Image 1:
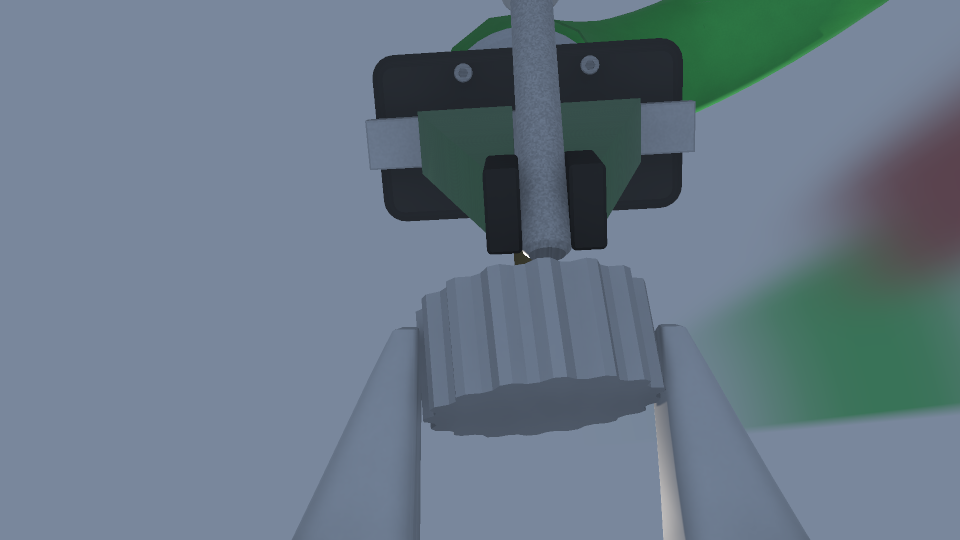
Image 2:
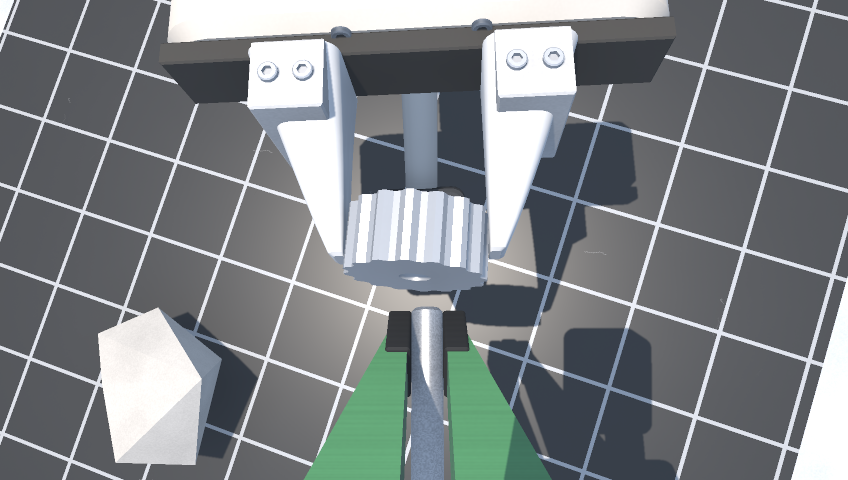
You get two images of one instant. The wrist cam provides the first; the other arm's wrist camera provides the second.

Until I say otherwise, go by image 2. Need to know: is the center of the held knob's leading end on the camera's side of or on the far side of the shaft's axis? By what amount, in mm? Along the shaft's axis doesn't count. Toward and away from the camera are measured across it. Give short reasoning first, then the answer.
Leading end at [414, 277], shaft at [427, 308]
Gap along the axis ≈ 7.0 mm
Pushed straight on, it lands at [414, 306]
Its miss has a component of 1.4 px towards the camera
Scale that way ≈ 0.69 px/mm
Offset = 1.4 / 0.69 = 2.0 mm
Final answer: Camera's side, 2.0 mm
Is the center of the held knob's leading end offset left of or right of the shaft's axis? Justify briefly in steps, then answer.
Leading end at [414, 277], shaft at [427, 308]
Gap along the axis ≈ 7.0 mm
Pushed straight on, it lands at [414, 306]
Its miss has a component of 12.4 px left
Scale that way ≈ 4.31 px/mm
Offset = 12.4 / 4.31 = 2.9 mm
Final answer: Left
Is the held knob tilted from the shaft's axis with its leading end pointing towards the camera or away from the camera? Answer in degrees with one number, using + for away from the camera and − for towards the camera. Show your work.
Leading end at [414, 277]
10 mm back along its center line: [417, 236]
If it were straight, that would be at [414, 235]
The difference has a component of 0.1 px away from the camera
At about 1.13 px/mm, that's 0.1 / 1.13 = 0.1 mm
Its tail end leans asin(0.1 / 10) = 1° that way, so its leading end points towards the camera
Final answer: -1
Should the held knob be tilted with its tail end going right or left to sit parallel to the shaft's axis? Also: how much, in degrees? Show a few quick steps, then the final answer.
Leading end at [414, 277]
10 mm back along its center line: [417, 236]
If it were straight, that would be at [414, 235]
The difference has a component of 3.0 px right
At about 4.21 px/mm, that's 3.0 / 4.21 = 0.7 mm
Its tail end leans asin(0.7 / 10) = 4° that way, so its leading end points left
Final answer: Left, 4°
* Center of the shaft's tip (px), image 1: [547, 254]
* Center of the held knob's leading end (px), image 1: [530, 304]
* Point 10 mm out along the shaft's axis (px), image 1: [551, 318]
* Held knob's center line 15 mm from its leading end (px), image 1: [543, 405]
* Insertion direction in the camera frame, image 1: [-0.03, -0.92, 0.38]
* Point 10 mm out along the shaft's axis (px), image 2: [426, 266]
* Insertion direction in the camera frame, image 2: [0.00, 0.97, -0.26]
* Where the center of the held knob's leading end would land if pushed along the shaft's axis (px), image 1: [528, 261]
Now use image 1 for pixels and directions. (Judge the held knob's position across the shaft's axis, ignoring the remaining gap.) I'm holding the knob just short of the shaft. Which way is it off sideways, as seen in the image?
Left.
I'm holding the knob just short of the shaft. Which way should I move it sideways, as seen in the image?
Right.
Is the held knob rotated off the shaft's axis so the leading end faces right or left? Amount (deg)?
Left, 4°
